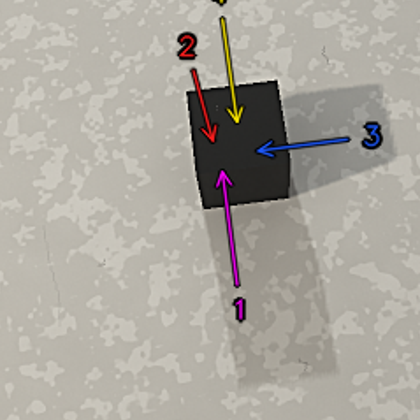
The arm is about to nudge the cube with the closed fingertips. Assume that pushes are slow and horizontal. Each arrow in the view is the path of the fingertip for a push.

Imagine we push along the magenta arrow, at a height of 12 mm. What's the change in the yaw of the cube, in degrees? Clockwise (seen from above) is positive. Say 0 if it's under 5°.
29

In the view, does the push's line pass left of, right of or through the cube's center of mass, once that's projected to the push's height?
Left of it

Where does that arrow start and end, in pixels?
From (237, 285) to (222, 171)
